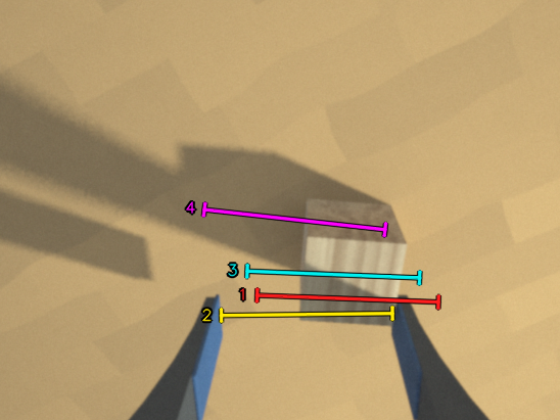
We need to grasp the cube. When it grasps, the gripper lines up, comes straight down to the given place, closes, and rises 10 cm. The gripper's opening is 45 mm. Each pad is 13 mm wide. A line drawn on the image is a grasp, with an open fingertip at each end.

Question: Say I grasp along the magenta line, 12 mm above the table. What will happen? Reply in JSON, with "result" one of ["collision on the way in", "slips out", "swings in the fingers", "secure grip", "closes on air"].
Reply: {"result": "collision on the way in"}
